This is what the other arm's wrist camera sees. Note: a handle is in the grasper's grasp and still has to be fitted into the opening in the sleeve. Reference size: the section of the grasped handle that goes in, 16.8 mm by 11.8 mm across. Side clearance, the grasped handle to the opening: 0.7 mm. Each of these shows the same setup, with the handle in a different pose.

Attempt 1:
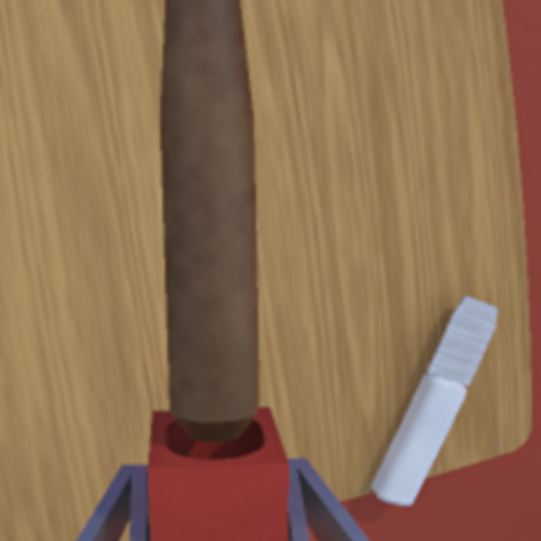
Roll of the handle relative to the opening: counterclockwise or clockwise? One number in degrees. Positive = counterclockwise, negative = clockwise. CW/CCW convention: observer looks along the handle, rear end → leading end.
0
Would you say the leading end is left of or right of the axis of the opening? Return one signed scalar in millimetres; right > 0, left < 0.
0.0
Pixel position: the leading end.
(214, 429)
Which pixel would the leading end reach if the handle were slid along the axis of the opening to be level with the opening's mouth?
(214, 435)
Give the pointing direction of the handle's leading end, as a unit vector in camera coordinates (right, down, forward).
[0.03, 1.00, 0.03]

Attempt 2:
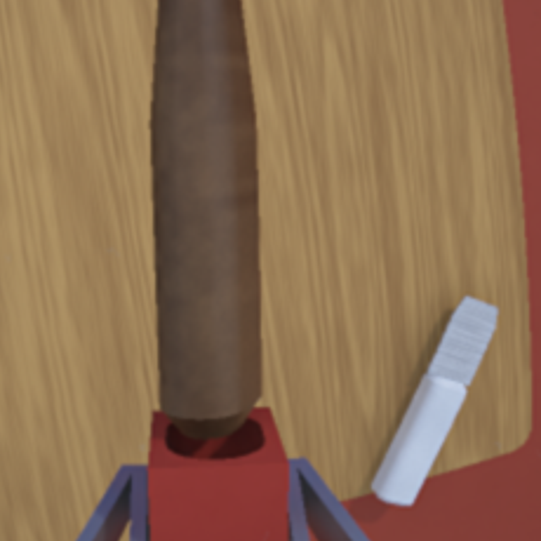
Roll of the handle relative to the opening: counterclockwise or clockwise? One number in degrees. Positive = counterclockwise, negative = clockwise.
-28
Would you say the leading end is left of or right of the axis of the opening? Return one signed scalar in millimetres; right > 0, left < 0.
-0.3
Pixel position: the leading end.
(212, 426)
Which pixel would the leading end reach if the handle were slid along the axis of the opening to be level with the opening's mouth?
(212, 427)
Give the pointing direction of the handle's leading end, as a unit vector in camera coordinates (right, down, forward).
[0.03, 1.00, 0.03]

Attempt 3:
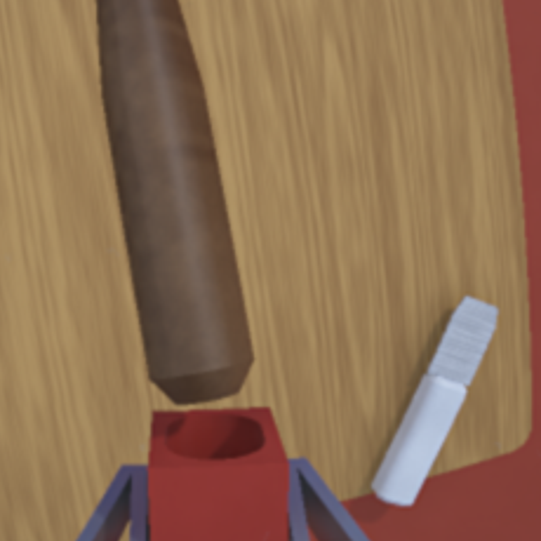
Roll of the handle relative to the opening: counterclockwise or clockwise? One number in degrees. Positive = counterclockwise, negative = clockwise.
-26
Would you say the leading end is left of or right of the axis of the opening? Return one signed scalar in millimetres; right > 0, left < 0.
-0.7
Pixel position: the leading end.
(208, 398)
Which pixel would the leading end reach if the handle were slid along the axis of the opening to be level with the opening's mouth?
(209, 440)
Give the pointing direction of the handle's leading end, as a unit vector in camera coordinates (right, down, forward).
[0.17, 0.96, -0.21]

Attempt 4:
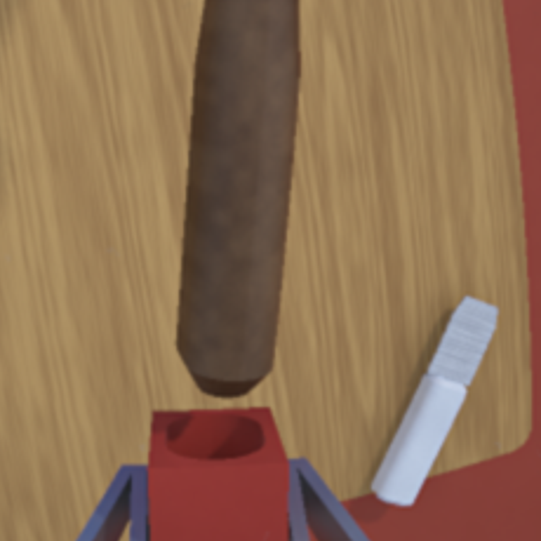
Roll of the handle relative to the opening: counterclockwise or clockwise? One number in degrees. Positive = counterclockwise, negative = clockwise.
11
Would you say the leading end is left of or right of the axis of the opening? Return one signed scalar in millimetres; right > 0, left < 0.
1.0
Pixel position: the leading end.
(221, 382)
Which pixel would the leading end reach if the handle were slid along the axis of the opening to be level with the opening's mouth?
(222, 431)
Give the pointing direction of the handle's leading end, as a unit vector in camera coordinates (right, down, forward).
[-0.06, 0.99, 0.15]

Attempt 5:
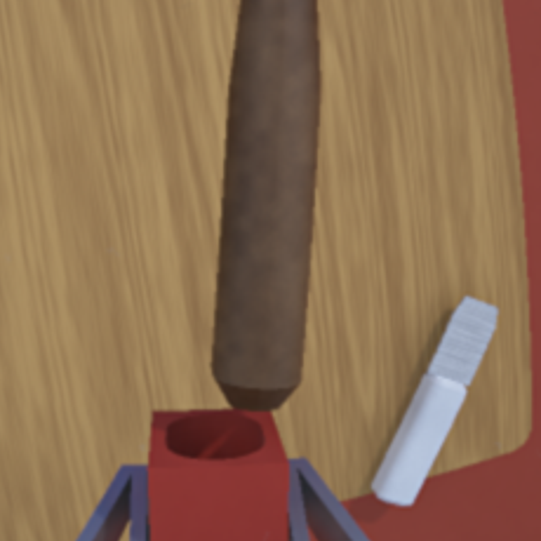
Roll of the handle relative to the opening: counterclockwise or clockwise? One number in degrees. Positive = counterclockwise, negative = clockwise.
0
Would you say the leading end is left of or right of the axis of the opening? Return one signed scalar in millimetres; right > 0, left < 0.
5.3
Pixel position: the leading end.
(253, 401)
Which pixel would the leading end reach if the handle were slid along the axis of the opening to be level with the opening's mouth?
(253, 430)
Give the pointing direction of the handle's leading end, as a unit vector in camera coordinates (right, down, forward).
[-0.06, 1.00, -0.02]

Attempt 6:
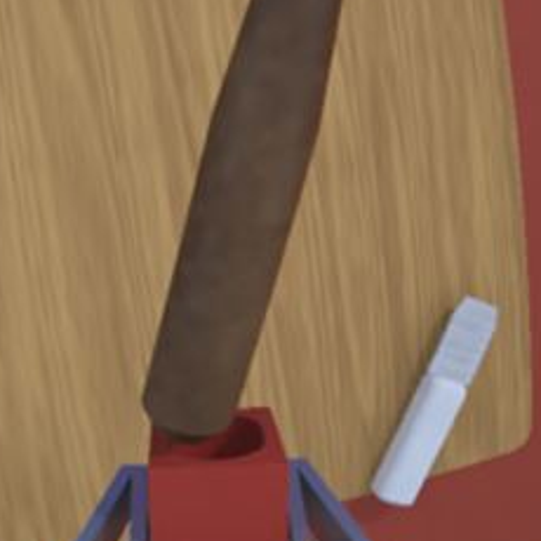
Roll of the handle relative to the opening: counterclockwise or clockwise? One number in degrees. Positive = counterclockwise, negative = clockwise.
-14
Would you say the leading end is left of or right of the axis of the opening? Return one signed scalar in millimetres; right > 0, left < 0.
-3.9
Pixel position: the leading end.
(184, 422)
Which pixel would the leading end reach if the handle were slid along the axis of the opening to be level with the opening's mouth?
(185, 441)
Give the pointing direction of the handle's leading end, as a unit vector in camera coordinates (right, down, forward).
[-0.22, 0.93, 0.28]

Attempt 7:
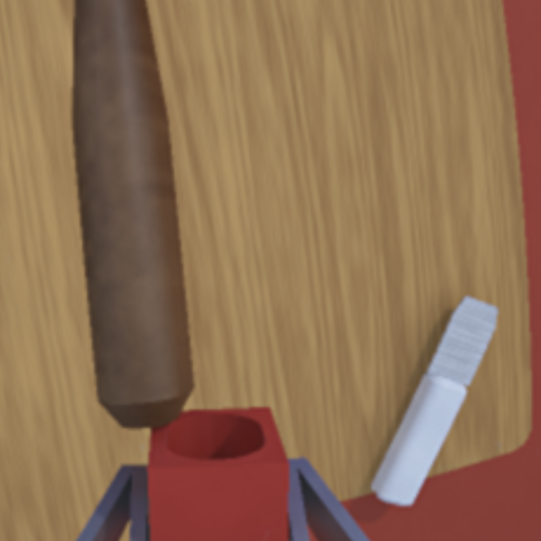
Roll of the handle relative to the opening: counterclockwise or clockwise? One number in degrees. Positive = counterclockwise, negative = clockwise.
-17
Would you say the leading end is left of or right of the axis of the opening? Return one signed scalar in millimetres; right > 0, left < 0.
-8.7
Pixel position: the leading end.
(149, 421)
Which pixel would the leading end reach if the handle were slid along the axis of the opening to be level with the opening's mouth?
(150, 427)
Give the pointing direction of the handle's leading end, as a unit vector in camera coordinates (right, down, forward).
[0.10, 0.99, -0.13]

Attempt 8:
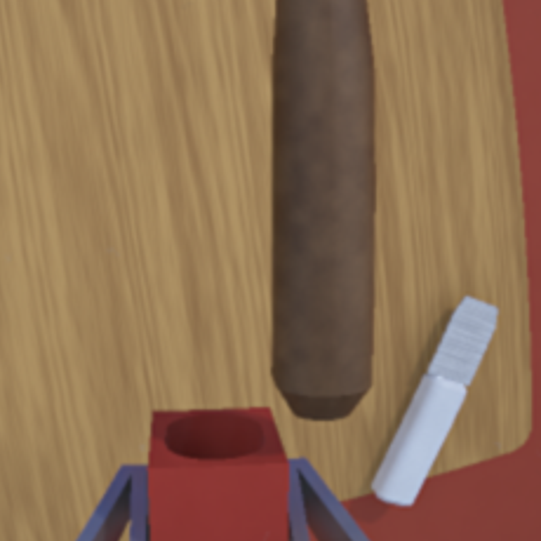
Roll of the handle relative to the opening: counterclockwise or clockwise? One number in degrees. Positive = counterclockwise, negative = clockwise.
-1
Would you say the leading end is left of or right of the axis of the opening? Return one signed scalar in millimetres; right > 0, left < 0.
13.6
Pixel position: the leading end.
(319, 409)
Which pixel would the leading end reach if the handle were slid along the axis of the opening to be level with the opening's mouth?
(319, 454)
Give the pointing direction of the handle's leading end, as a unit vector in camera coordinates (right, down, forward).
[0.00, 1.00, -0.01]
